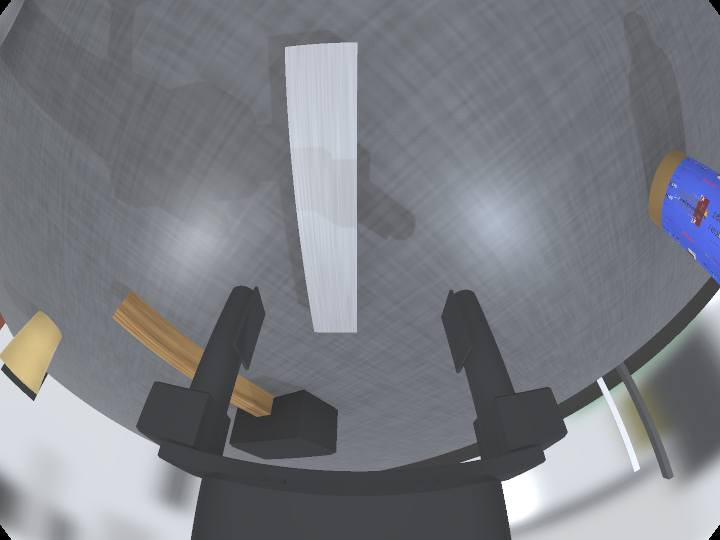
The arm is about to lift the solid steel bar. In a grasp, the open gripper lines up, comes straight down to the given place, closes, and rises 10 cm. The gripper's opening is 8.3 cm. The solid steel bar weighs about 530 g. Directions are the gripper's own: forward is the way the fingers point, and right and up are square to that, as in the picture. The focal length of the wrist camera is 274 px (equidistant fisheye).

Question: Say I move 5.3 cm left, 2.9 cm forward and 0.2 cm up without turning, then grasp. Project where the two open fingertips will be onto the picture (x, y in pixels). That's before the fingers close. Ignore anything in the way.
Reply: (192, 260) and (331, 261)

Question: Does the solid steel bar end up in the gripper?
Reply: No.

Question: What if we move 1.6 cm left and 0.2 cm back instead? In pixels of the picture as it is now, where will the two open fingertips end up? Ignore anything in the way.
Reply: (228, 302) and (410, 307)

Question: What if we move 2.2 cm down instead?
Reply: (271, 332) and (434, 335)

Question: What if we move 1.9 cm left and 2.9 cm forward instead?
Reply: (244, 262) and (397, 264)

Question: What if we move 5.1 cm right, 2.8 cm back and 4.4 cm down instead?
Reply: (371, 405) and (518, 392)
